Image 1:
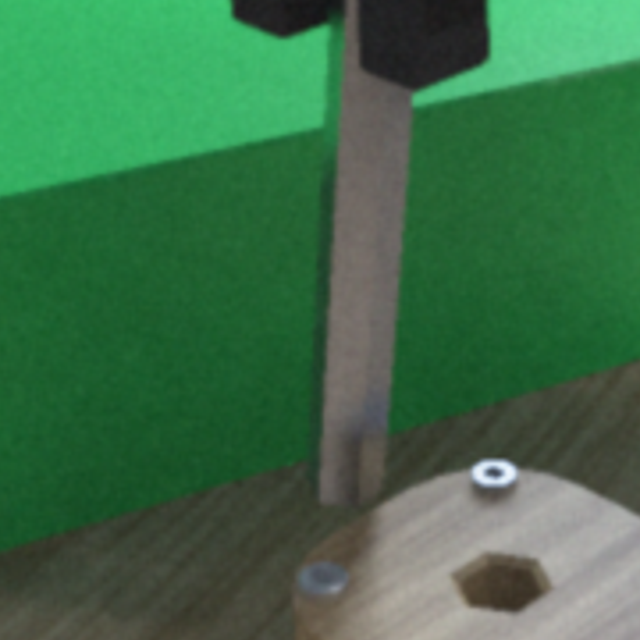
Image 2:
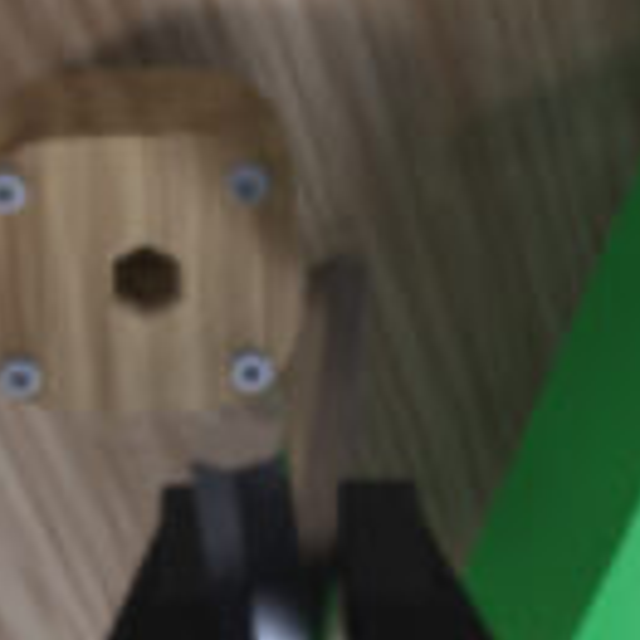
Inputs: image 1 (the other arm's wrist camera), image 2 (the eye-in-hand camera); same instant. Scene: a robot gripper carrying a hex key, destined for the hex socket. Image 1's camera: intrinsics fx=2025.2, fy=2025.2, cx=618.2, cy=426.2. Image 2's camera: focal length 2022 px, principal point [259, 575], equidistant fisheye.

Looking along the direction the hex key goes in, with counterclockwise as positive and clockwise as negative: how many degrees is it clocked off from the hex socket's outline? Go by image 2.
6°
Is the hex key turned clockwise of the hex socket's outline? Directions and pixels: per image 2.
No.
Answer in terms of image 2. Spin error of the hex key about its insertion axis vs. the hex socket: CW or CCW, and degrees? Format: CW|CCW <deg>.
CCW 6
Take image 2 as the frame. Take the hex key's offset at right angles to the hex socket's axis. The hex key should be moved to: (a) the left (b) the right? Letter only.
a
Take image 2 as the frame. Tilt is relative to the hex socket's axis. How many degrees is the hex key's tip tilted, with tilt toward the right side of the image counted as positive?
7°
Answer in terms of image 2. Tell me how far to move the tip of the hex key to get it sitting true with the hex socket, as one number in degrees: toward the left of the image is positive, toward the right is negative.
7°
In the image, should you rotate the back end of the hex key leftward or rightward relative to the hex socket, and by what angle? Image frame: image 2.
Rightward, 7°
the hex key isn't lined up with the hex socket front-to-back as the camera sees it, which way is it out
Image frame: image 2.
back, away from the camera
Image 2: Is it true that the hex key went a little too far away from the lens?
Yes
